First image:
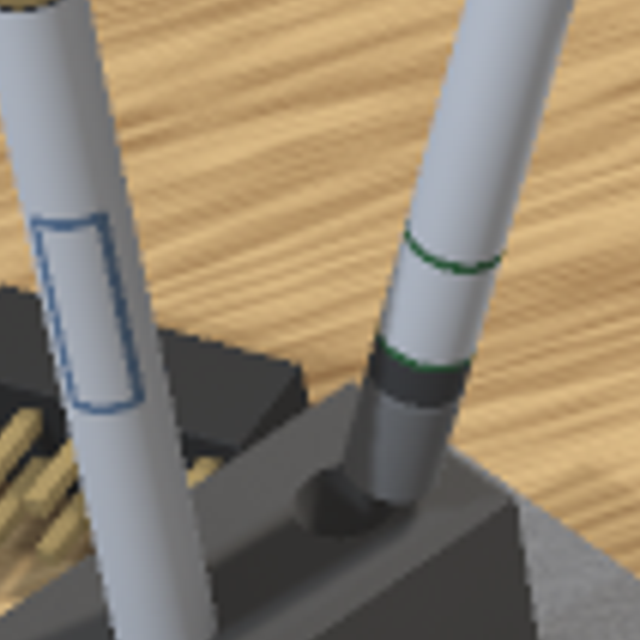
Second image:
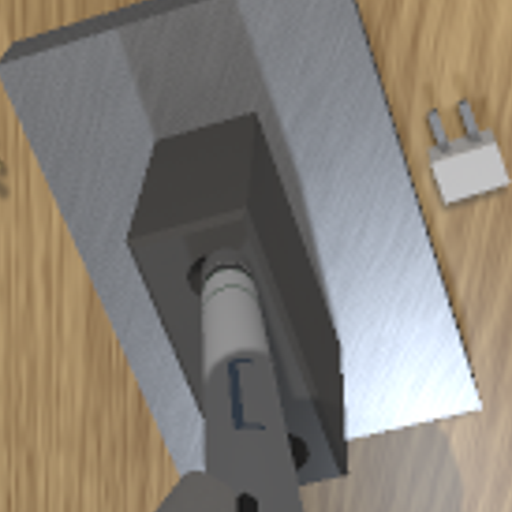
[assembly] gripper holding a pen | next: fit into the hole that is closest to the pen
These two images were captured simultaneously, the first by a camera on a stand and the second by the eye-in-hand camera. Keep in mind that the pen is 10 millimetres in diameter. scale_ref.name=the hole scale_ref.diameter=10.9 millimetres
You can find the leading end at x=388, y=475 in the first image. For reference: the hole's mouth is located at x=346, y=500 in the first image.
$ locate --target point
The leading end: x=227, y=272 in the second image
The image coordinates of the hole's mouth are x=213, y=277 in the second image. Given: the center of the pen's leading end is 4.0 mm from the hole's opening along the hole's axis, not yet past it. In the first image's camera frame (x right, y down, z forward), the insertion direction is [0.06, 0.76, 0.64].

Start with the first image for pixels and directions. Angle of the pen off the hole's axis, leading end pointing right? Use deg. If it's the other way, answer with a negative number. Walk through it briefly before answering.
Leading end at x=388, y=475
50 mm back along its center line: x=496, y=86
If it were straight, that would be at x=321, y=91
The difference has a component of 173.9 px right
At about 10.5 px/mm, that's 173.9 / 10.5 = 16.6 mm
Its back end leans asin(16.6 / 50) = 19° that way, so its leading end points left
Answer: -19
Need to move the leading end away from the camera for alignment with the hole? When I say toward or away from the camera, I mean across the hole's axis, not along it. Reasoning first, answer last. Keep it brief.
The first image: leading end at x=388, y=475, hole at x=346, y=500
The second image: leading end at x=227, y=272, hole at x=213, y=277
Let g be the gap along the axis, d the offset away from the first image's camera, and s the offset to the right in the first image
s ≈ 4.6 mm
In the first image it looks 1.7 mm out along the axis: 0.73 g + 0.68 d = 1.7
In the second image it looks 2.4 mm across the axis (right is positive): -0.99 d + 0.12 s = 2.4
Solving: g = 4.1 mm, d = -1.9 mm
Answer: yes
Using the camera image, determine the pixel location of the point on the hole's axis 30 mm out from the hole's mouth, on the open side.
x=305, y=277
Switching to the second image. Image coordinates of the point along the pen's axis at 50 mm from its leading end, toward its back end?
x=235, y=348
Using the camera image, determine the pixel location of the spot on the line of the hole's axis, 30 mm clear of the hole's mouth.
x=201, y=368
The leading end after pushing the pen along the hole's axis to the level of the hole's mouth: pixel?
x=228, y=261
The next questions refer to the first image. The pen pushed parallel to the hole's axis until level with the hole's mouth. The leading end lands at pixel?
x=393, y=504
